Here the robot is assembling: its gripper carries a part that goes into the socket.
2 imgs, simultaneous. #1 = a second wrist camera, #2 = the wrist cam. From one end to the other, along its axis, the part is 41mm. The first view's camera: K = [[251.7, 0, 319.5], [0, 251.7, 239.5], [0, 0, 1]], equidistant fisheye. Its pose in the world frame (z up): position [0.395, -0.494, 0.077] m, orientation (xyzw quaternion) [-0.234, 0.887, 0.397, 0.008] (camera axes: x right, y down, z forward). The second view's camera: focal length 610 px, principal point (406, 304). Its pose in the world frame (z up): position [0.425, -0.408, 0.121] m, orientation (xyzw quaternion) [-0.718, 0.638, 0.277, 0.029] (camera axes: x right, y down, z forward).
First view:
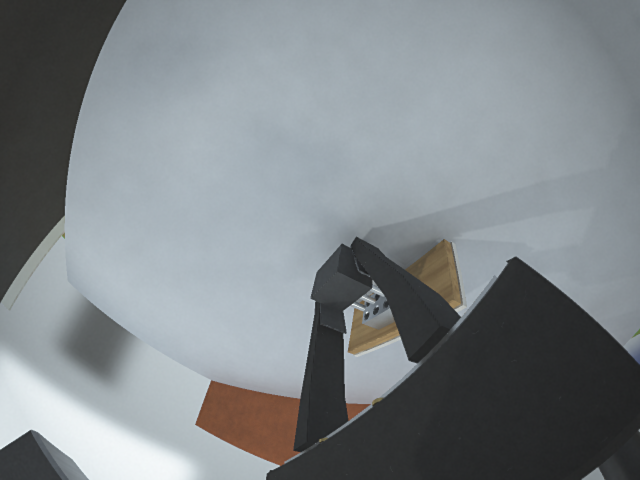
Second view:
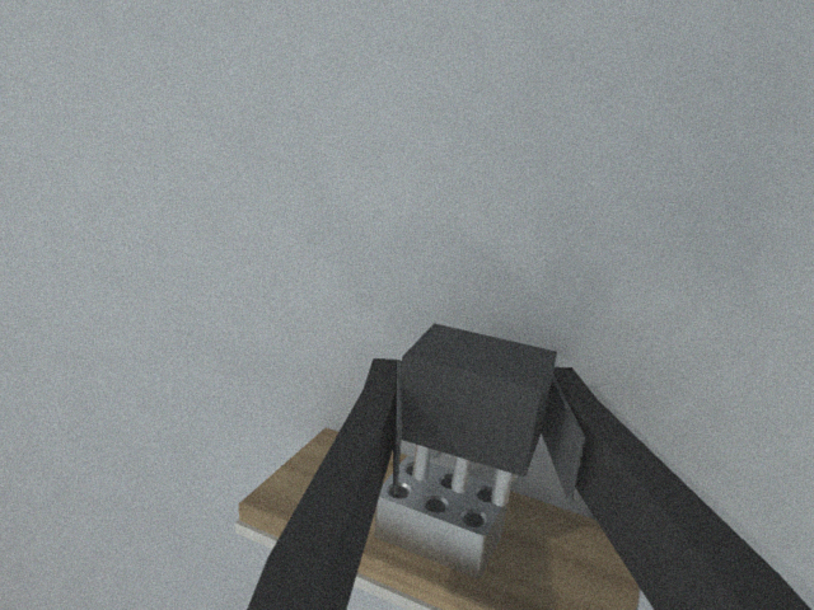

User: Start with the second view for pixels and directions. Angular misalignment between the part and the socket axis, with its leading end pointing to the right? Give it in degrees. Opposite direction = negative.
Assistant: -1
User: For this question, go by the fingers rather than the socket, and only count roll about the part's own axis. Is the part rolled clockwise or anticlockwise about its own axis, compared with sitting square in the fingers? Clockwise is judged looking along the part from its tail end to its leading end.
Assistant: Clockwise
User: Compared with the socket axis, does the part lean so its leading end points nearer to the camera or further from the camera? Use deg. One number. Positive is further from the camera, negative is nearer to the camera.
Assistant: 0
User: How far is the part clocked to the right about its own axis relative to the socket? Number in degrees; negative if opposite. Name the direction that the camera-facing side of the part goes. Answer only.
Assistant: 4
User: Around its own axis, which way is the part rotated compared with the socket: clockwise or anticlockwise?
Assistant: Anticlockwise
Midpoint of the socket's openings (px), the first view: (376, 303)
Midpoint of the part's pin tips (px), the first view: (374, 294)
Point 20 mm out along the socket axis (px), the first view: (354, 293)
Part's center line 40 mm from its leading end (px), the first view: (326, 272)
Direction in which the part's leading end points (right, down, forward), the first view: [0.87, 0.45, 0.20]
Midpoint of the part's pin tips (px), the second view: (465, 475)
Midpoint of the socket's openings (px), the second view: (443, 492)
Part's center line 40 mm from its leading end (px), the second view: (481, 356)
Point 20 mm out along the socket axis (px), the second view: (449, 436)
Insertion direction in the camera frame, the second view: [-0.06, 0.93, 0.37]
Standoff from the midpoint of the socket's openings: 7 mm
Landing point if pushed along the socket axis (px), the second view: (463, 494)
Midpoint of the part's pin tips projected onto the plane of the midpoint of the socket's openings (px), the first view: (381, 297)
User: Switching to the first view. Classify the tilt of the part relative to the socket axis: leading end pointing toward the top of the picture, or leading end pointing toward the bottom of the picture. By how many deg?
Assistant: Down, 1 deg
